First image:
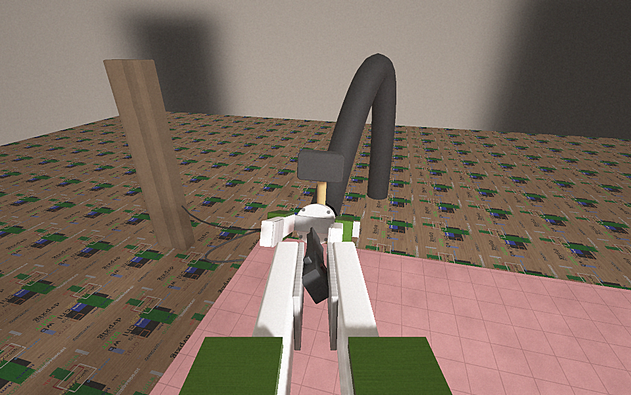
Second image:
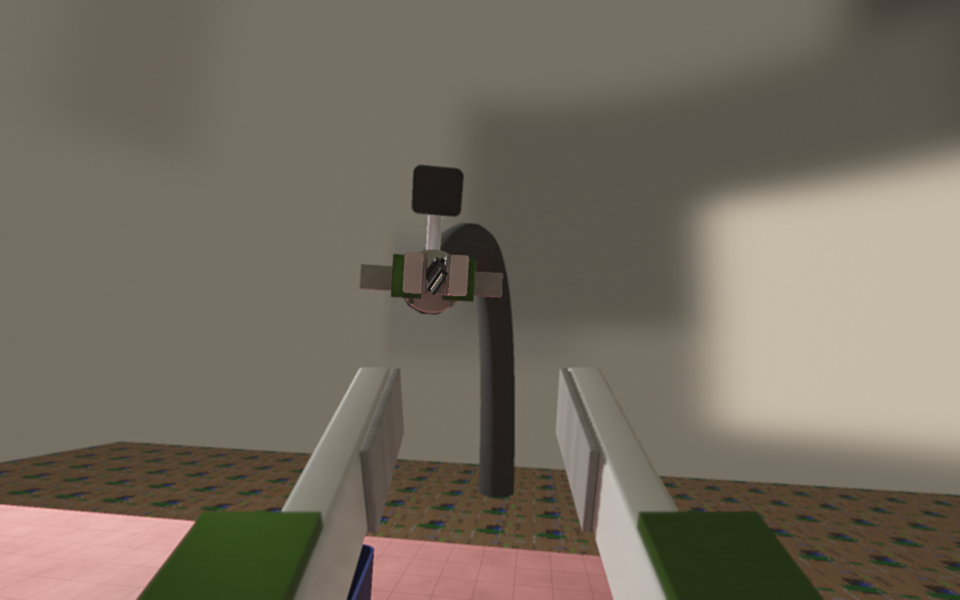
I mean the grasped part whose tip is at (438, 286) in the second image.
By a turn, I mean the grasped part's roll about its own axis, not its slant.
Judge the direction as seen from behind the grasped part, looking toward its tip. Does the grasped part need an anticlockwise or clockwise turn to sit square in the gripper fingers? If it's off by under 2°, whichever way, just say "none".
Clockwise
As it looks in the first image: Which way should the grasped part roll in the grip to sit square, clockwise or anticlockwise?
Clockwise
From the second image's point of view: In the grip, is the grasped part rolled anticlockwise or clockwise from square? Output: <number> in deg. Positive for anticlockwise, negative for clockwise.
-31.2
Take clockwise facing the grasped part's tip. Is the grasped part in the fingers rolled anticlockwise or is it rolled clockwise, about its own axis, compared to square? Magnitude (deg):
Clockwise, 31.2°
